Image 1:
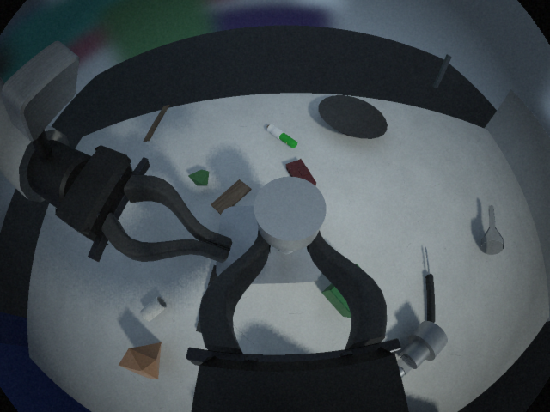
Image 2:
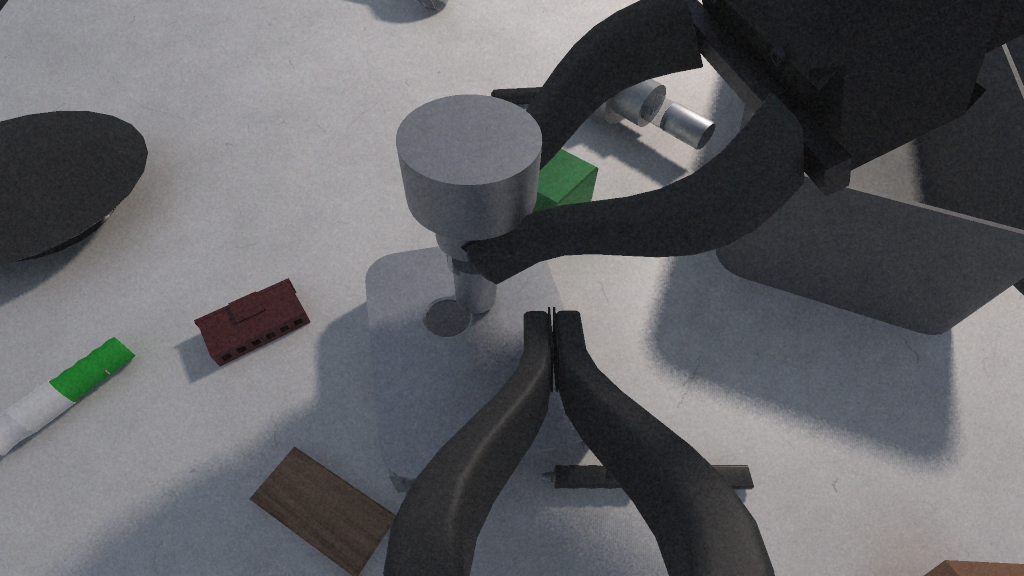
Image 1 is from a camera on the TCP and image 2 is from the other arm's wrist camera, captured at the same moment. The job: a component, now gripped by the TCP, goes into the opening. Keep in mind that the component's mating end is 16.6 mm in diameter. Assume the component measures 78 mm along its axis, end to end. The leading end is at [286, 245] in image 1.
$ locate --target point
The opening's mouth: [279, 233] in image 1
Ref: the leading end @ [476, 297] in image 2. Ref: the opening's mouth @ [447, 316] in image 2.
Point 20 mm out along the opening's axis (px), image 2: [444, 286]
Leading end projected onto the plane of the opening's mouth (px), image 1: [286, 246]
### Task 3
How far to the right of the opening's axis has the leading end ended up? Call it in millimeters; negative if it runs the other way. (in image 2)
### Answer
11.9
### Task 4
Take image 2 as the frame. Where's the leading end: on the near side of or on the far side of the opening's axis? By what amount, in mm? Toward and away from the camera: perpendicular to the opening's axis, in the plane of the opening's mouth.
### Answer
7.0 mm to the far side
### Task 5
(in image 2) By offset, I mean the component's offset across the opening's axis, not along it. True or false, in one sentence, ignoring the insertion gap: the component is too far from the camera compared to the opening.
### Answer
True, it is too far from the camera.
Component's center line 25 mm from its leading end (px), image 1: [287, 236]
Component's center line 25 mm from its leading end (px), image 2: [474, 257]
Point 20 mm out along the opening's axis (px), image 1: [279, 225]
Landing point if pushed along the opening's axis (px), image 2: [476, 299]
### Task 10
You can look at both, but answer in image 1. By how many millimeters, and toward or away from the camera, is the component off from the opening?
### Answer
12.2 mm toward the camera.
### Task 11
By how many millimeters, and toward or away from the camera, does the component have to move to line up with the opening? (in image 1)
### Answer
12.2 mm away from the camera.
